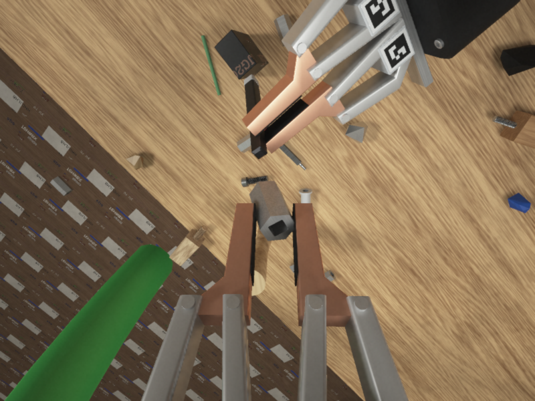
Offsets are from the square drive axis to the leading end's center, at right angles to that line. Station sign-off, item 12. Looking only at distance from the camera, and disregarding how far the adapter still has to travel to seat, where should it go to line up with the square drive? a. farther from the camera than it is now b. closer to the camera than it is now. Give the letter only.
b

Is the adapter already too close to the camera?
No

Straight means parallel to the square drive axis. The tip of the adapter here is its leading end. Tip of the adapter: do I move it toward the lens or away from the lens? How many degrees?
Toward the lens, 7°

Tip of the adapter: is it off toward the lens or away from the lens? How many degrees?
Away from the lens, 7°

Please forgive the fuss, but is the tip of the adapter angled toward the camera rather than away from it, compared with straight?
No

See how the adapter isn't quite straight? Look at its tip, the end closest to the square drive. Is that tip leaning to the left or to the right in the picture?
Left

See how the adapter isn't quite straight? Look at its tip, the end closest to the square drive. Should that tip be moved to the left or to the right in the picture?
Right

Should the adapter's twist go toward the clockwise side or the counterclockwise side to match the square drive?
counterclockwise
